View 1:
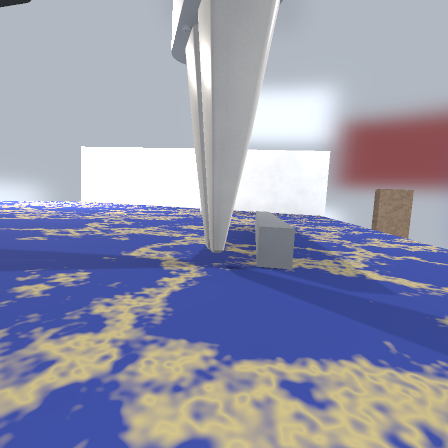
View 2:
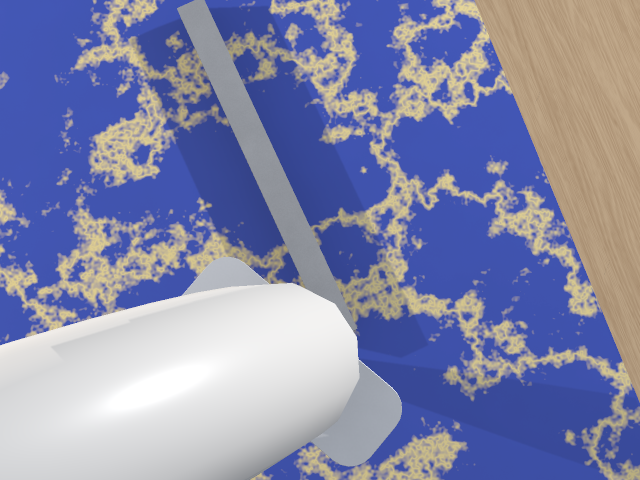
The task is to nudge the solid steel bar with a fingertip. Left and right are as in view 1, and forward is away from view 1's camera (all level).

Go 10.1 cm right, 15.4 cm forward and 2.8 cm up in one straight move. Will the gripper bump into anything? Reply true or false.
true
